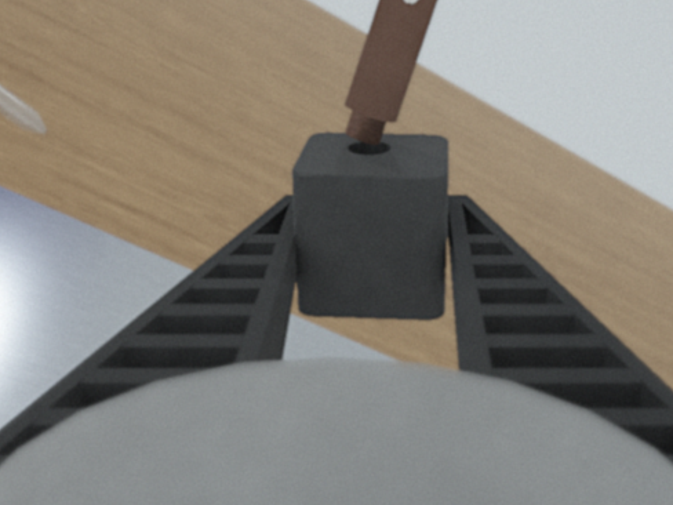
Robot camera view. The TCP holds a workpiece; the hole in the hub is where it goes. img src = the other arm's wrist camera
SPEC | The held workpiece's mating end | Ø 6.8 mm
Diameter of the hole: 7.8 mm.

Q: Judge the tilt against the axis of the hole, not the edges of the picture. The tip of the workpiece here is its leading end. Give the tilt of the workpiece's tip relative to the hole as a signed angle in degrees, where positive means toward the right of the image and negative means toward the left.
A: -19°

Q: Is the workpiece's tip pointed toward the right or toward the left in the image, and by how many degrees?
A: Toward the left, 19°

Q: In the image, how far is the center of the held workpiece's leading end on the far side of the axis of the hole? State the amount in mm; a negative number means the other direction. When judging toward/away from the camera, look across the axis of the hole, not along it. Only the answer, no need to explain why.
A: +2

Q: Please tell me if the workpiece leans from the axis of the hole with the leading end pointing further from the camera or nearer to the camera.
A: Nearer

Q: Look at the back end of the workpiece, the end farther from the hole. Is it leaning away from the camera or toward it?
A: Away

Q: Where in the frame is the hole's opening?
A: (369, 147)

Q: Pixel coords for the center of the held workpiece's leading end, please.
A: (362, 138)

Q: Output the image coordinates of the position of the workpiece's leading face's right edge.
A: (379, 143)

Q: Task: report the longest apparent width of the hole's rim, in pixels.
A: 42 px

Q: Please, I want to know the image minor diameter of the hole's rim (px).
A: 14 px

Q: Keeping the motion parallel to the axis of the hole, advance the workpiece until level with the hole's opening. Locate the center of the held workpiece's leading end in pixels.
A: (362, 144)

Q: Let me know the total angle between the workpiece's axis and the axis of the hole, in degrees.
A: 20 deg

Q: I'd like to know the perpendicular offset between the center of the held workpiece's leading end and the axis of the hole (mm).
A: 2 mm
